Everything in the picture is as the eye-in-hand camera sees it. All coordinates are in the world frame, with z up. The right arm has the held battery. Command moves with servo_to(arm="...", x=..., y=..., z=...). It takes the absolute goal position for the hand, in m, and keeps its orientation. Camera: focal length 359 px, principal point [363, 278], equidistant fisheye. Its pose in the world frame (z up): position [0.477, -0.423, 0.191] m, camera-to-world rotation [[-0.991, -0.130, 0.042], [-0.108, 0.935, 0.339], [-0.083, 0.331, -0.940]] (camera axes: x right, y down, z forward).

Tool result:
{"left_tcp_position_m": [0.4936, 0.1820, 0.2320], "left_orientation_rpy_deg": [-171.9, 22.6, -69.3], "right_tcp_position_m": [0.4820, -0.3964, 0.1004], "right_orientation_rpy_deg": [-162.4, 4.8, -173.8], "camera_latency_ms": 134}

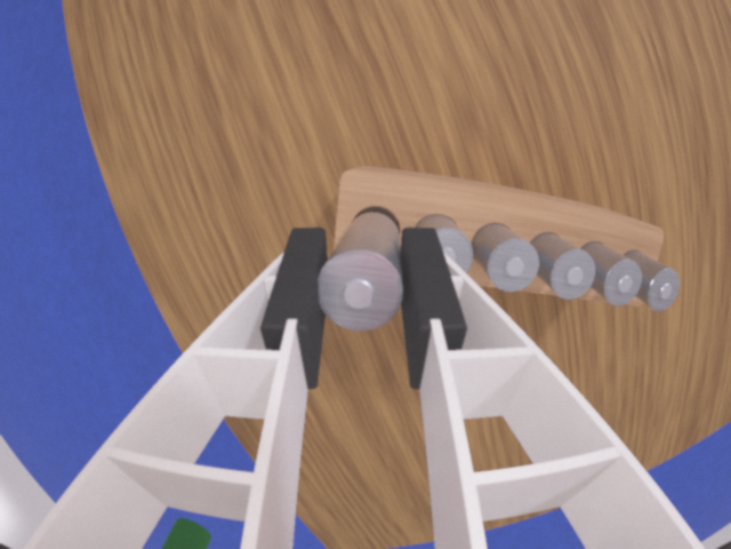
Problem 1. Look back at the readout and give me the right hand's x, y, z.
[0.4820, -0.3964, 0.1004]
